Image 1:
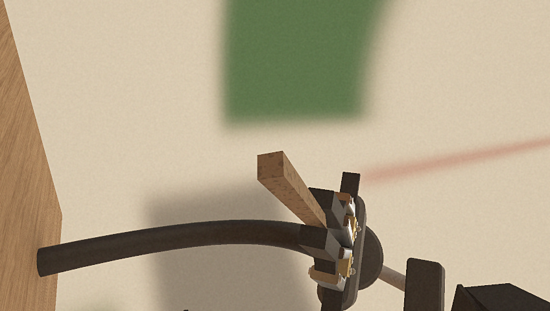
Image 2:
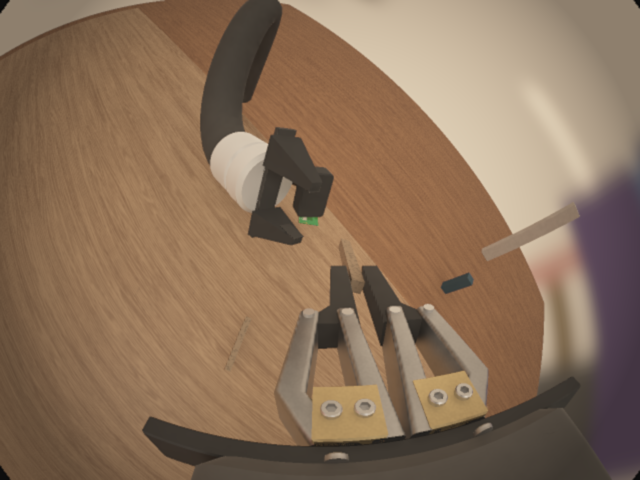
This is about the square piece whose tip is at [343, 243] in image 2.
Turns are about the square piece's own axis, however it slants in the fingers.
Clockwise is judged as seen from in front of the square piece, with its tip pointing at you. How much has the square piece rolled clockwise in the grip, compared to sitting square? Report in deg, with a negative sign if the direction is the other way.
-16
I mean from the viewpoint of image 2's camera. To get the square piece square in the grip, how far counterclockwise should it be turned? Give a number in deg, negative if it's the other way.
+16
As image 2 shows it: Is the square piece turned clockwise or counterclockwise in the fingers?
clockwise
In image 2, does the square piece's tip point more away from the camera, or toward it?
away
